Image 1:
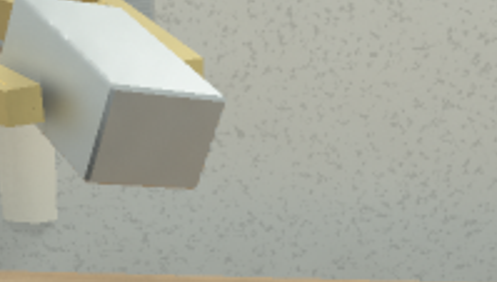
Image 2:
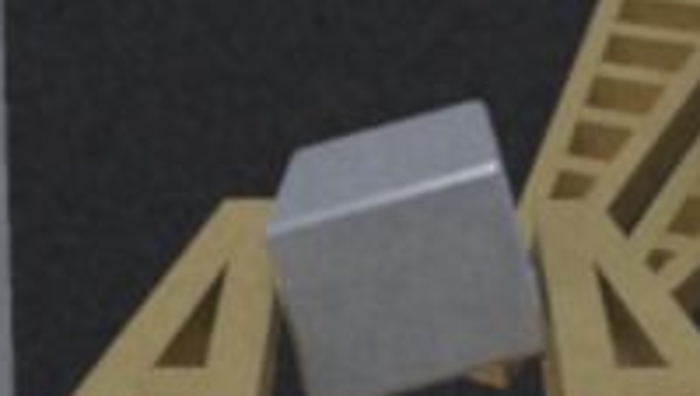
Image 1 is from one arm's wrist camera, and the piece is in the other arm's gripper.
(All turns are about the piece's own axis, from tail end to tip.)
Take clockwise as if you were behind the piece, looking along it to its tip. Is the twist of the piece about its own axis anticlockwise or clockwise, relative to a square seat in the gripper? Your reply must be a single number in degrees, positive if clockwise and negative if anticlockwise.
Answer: -16
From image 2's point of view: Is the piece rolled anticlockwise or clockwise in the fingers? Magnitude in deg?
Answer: Anticlockwise, 16°
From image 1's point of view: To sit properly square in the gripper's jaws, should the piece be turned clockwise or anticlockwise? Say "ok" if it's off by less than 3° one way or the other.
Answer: Anticlockwise
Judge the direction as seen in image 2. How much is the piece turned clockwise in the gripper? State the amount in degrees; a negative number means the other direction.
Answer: -16
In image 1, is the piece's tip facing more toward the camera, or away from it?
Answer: Toward
